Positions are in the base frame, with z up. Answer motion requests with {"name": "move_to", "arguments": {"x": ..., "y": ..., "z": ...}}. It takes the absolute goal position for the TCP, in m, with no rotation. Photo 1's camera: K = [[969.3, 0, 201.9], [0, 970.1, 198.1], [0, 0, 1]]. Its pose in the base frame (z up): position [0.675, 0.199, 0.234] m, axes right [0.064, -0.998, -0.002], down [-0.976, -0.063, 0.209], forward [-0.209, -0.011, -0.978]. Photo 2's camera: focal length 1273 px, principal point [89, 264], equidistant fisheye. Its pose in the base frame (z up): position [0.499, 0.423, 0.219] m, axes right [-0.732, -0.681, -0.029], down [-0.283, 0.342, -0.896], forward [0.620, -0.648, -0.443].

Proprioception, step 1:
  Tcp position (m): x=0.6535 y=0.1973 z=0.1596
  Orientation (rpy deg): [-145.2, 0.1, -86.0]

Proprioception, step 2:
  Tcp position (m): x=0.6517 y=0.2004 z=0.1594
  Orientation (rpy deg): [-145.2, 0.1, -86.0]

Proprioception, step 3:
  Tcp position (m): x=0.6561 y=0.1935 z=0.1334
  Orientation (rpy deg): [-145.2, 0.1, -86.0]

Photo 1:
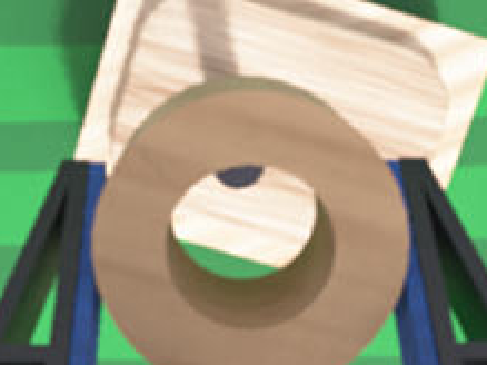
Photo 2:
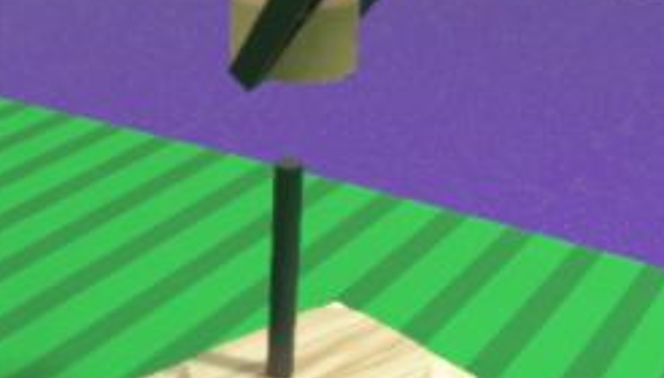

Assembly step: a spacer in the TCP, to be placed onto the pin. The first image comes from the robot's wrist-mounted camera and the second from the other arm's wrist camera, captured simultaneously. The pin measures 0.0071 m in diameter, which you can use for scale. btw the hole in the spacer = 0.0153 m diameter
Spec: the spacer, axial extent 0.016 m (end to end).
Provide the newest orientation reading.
[-145.2, 0.1, -86.0]
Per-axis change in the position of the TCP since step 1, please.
x=0.0026 y=-0.0038 z=-0.0262
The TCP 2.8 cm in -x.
{"name": "move_to", "arguments": {"x": 0.6281, "y": 0.1935, "z": 0.1334}}
